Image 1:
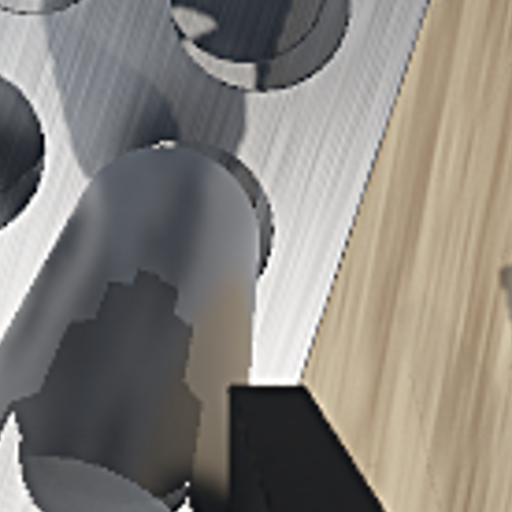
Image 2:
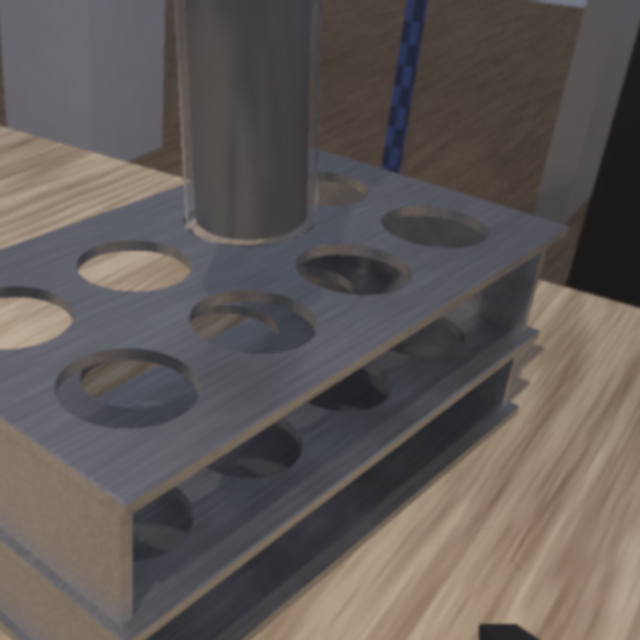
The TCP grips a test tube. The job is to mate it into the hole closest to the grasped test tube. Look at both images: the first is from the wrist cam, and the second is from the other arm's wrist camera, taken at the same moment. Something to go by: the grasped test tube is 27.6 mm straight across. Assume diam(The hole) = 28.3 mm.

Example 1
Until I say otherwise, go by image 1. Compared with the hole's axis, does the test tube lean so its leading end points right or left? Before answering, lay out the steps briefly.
Leading end at (165, 238)
50 mm back along its center line: (137, 332)
If it were straight, that would be at (177, 335)
The difference has a component of 39.6 px left
At about 8.39 px/mm, that's 39.6 / 8.39 = 4.7 mm
Its rear end leans asin(4.7 / 50) = 5° that way, so its leading end points right
Final answer: right

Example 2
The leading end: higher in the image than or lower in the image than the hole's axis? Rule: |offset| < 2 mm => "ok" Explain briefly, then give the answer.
Leading end at (165, 238), hole at (184, 229)
Gap along the axis ≈ 20.6 mm
Pushed straight in, it lands at (161, 207)
Its miss has a component of 21.6 px up in the image
Scale that way ≈ 6.32 px/mm
Offset = 21.6 / 6.32 = 3.4 mm
Final answer: higher
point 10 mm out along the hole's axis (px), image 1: (186, 244)
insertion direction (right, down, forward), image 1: [0.04, -0.01, 1.00]
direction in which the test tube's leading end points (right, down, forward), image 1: [0.14, -0.01, 0.99]
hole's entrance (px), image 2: (253, 320)
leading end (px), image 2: (251, 224)
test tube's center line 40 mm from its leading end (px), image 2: (247, 27)
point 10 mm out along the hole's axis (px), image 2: (256, 279)
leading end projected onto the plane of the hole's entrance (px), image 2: (244, 309)

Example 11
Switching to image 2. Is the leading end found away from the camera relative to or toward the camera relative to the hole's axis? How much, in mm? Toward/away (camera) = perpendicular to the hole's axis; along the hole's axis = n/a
away, 4.4 mm

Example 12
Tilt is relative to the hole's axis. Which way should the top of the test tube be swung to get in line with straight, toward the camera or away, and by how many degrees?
Toward the camera, 2°

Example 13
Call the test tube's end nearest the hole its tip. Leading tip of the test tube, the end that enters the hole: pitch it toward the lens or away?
Away
